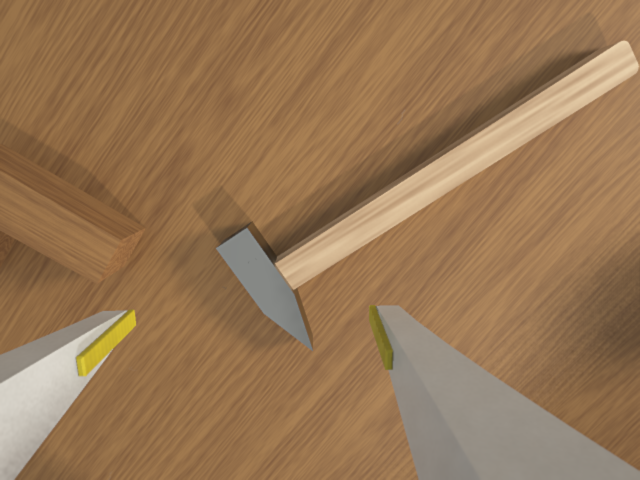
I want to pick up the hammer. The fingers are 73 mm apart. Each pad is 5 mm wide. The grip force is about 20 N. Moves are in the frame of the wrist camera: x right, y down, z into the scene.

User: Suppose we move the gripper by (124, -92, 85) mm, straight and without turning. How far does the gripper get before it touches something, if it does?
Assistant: All the way
